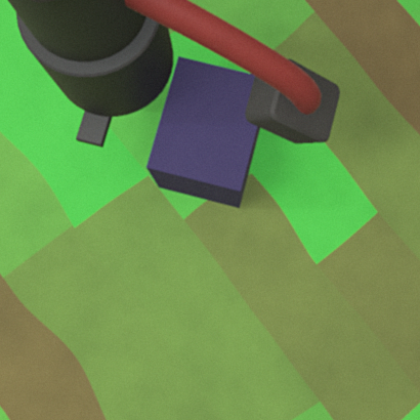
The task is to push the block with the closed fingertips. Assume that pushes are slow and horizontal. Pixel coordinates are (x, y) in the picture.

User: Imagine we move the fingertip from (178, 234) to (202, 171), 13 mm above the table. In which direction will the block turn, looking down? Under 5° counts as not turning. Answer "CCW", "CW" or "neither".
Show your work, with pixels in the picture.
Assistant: In the picture, it goes mostly up.
The center of mass is at (210, 136). Projected to the push's height, it's at (211, 143).
The push's line passes through the center of mass.
Pushing up, through the center of mass, slides it with almost no turn.
Answer: neither
